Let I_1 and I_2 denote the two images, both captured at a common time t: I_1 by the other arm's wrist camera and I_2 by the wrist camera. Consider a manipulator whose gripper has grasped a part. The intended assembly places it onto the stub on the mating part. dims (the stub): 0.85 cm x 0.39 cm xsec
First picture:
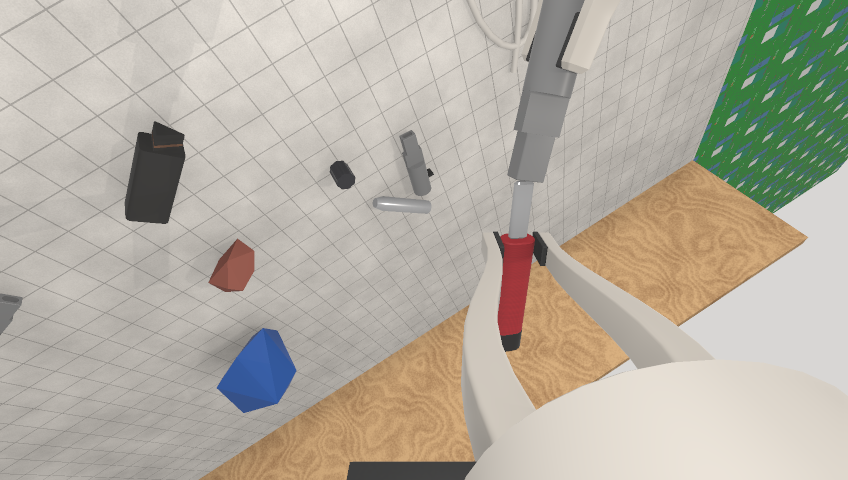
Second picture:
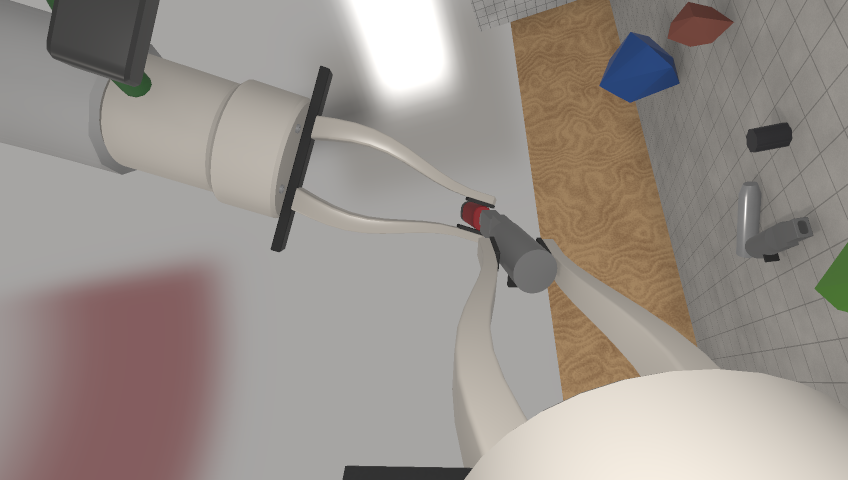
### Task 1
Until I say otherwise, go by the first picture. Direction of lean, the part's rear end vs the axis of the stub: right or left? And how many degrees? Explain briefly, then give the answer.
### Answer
Leading end at (525,179)
50 mm back along its center line: (558,46)
If it were straight, that would be at (542,43)
The difference has a component of 16.9 px right
At about 2.88 px/mm, that's 16.9 / 2.88 = 5.9 mm
Its rear end leans asin(5.9 / 50) = 7° that way, so its leading end points left
Answer: 7° right

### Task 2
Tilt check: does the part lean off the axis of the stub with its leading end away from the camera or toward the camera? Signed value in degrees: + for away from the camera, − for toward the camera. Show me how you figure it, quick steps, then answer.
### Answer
If it were straight, the part would be seen about 73° from end-on
It's seen about 82° from end-on
Its rear end leans 82 - 73 = 9° away from the camera, so its leading end points toward the camera
Answer: -9

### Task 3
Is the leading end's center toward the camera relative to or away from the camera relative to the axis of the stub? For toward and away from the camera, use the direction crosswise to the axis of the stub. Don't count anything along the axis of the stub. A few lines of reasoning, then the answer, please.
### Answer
The first picture: leading end at (525,179), stub at (524,181)
The second picture: leading end at (487,221), stub at (490,222)
Let g be the gap along the axis, d the offset away from the first picture's camera, and s the offset to the right in the first picture
s ≈ 0.1 mm
In the first picture it looks 0.7 mm out along the axis: 0.95 g + 0.3 d = 0.7
In the second picture it looks -1.9 mm out along the axis: 0.22 g + 0.97 d - 0.1 s = -1.9
Solving: g = 1.5 mm, d = -2.3 mm
Answer: toward
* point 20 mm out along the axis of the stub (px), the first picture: (530,132)
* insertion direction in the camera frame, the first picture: [-0.01, 0.90, 0.45]
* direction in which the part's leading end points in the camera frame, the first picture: [-0.16, 0.93, 0.33]
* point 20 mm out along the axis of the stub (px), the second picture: (498,226)
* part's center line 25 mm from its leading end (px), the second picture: (500,234)
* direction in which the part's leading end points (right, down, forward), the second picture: [-0.11, -0.32, 0.94]
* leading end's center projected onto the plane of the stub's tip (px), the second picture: (487,220)
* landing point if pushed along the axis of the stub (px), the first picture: (524,182)
